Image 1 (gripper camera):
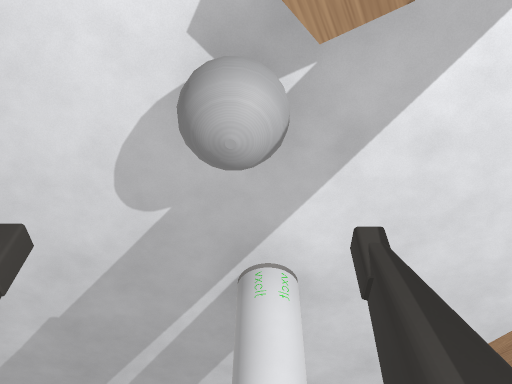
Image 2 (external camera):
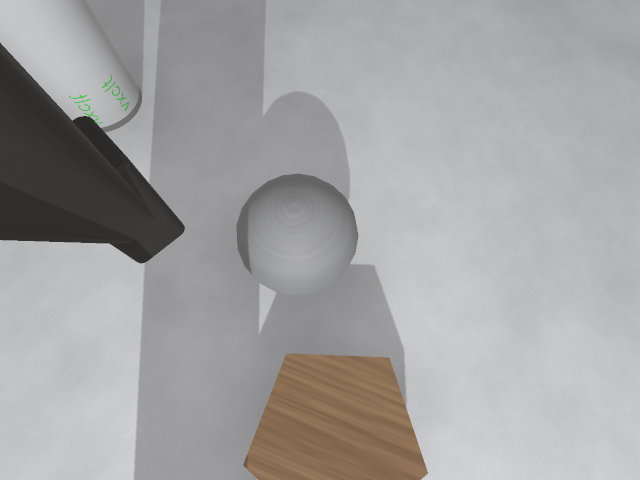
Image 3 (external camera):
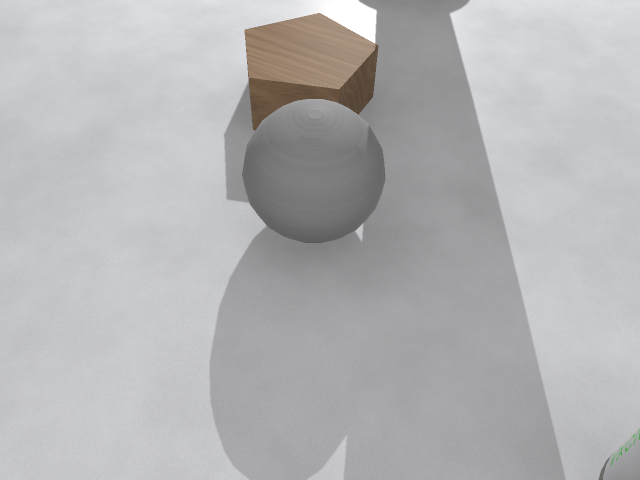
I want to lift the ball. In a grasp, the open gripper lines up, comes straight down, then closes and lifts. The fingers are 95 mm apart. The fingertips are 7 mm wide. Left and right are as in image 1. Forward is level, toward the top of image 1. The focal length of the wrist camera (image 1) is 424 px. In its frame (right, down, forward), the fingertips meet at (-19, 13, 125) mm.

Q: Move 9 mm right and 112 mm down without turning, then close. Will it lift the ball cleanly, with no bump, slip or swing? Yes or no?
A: No

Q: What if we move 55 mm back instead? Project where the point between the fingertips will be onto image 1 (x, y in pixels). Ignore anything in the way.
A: (204, 342)

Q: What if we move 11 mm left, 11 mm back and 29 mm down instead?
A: (174, 201)

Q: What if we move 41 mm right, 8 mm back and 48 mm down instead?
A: (313, 166)
